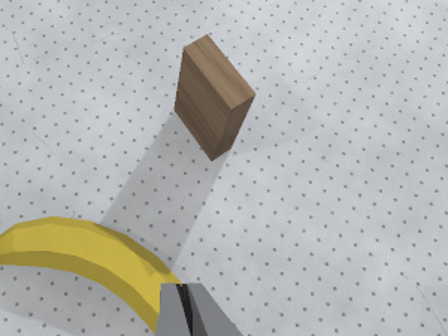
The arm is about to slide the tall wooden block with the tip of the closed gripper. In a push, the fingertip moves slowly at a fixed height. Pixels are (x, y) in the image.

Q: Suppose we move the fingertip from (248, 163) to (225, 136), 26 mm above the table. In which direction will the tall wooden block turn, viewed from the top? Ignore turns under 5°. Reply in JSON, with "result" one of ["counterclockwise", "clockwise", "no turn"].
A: {"result": "no turn"}
